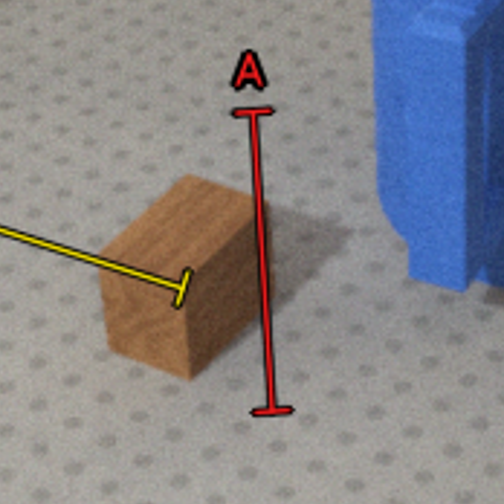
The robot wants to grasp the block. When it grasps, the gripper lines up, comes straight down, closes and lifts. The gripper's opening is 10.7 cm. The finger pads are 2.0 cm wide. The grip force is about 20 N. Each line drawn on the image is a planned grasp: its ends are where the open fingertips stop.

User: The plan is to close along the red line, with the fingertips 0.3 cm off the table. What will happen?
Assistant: It slips out as the fingers close.
